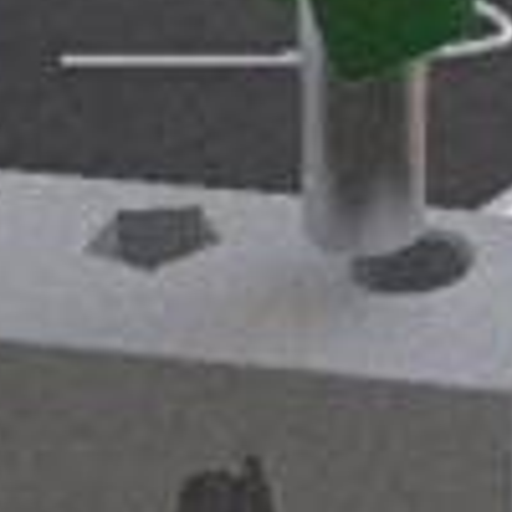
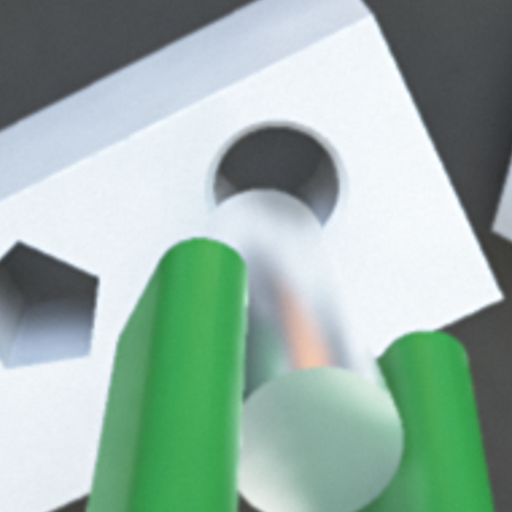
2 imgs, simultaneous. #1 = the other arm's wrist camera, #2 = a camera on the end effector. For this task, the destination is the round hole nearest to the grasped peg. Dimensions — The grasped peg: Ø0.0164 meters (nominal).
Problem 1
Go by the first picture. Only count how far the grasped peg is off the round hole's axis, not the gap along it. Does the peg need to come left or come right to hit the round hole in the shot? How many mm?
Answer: Right, 5.7 mm
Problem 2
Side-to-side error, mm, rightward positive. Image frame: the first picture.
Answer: -5.7 mm
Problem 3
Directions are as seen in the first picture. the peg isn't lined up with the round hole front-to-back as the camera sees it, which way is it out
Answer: forward, toward the camera
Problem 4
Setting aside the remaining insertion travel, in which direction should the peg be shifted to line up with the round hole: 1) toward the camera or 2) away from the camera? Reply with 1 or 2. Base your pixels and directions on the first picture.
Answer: 2
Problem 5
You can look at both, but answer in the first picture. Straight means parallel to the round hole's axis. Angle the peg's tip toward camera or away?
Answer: toward
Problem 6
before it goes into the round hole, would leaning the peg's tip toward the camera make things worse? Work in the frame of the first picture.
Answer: no
